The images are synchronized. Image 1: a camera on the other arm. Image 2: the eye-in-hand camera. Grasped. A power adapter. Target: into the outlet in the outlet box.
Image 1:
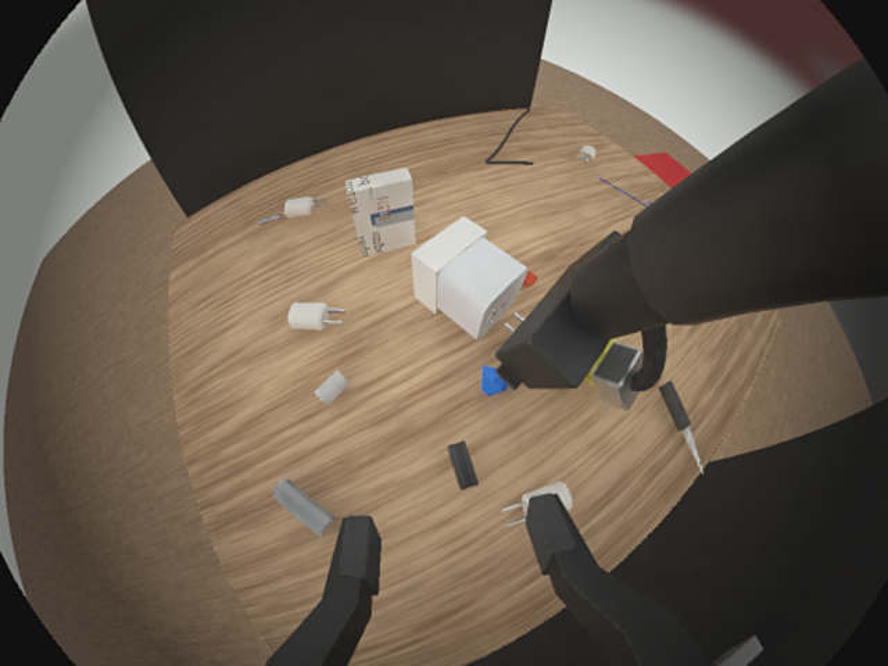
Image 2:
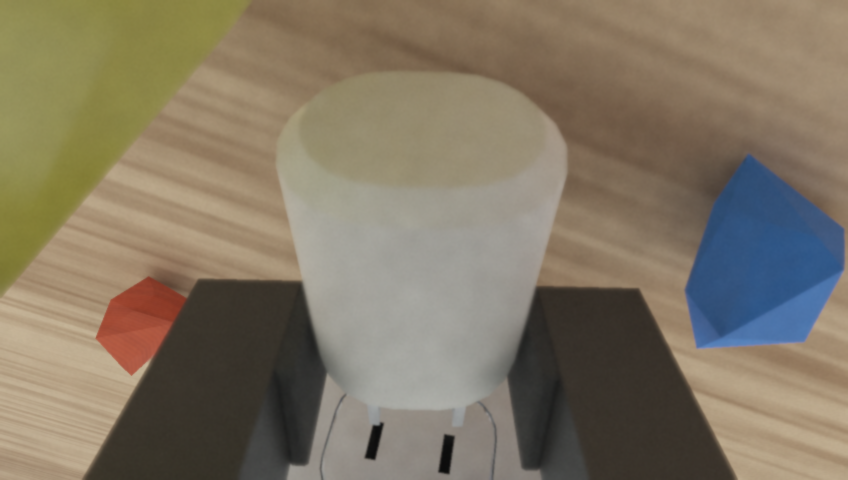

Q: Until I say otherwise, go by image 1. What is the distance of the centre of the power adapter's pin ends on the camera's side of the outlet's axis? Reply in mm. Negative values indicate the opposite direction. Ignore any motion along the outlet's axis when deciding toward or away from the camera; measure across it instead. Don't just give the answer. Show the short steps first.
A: Image 1: tip at (509,319), outlet at (499,309)
Image 2: tip at (416,407), outlet at (410,446)
Let g be the gap along the axis, d the offset away from image 1's camera, and s the offset downward in image 1
s ≈ 1.4 mm
In image 1 it looks 12.3 mm out along the axis: 0.98 g + 0.2 d = 12.3
In image 2 it looks 5.9 mm out along the axis: 0.37 g + 0.87 d + 0.33 s = 5.9
Solving: g = 12.3 mm, d = 1.0 mm
Answer: -1.0
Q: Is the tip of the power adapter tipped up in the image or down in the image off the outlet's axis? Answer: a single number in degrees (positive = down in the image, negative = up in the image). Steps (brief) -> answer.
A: Tip at (509,319)
10 mm back along its center line: (518,326)
If it were straight, that would be at (518,326)
The difference has a component of 0.0 px down in the image
At about 1.19 px/mm, that's 0.0 / 1.19 = 0.0 mm
Its back end leans asin(0.0 / 10) = 0° that way
Answer: 0
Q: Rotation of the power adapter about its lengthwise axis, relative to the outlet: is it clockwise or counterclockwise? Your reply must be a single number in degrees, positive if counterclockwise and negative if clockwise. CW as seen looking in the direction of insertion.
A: 10
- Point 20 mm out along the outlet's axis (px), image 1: (517,323)
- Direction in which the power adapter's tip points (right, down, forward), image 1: [-0.74, -0.62, 0.27]
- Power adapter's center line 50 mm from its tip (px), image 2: (422,162)
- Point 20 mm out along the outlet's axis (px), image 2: (410,393)
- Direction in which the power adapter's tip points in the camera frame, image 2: [-0.02, 0.67, 0.74]
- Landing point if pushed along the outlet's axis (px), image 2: (415,438)
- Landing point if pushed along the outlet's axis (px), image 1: (498,310)
